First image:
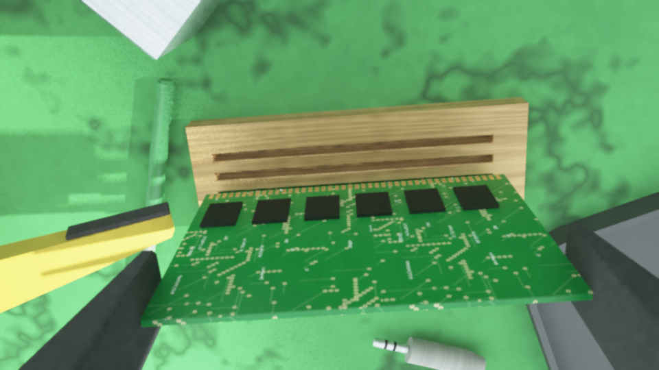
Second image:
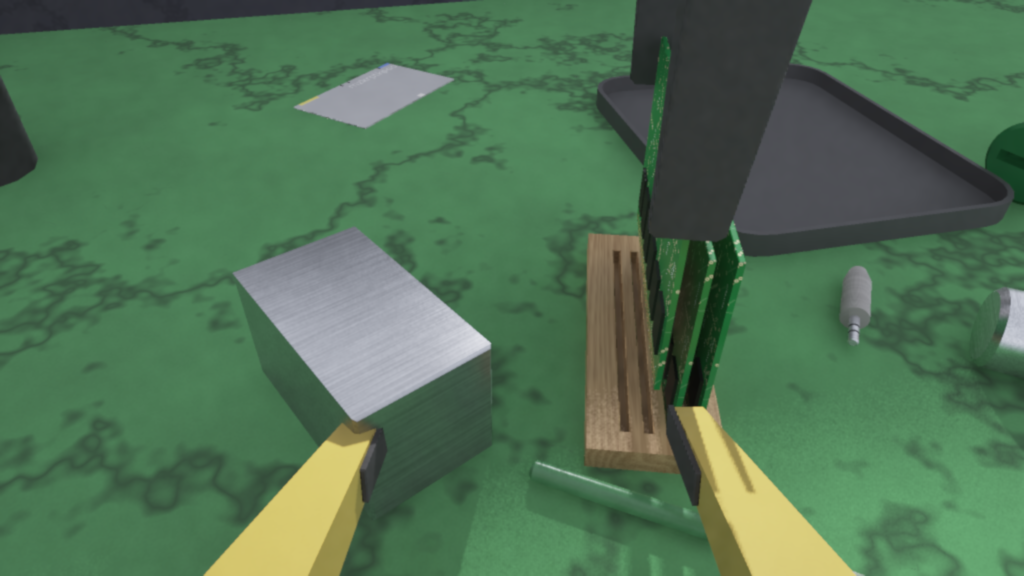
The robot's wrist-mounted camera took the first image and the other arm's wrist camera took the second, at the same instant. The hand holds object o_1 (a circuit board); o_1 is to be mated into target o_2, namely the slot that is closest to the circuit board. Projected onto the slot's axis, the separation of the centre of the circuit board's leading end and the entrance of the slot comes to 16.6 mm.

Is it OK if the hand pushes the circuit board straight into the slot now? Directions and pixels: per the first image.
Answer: Yes. It's lined up and straight, so slide it straight in.
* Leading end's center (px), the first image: (353, 186)
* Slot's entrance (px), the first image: (352, 168)
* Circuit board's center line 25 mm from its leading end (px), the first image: (356, 221)
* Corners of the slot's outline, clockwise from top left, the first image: (219, 173), (488, 155), (488, 162), (220, 180)
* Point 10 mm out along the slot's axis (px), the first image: (353, 178)
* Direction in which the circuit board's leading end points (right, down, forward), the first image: [0.01, -0.37, 0.93]
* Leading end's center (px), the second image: (646, 289)
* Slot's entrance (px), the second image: (640, 327)
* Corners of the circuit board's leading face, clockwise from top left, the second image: (637, 219), (641, 219), (659, 384), (653, 384)
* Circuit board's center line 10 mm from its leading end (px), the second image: (650, 264)
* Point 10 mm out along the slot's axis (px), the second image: (644, 304)
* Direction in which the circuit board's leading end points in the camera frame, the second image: [0.00, 0.80, 0.61]
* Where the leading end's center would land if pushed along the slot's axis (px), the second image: (639, 327)
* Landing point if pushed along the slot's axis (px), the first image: (352, 167)
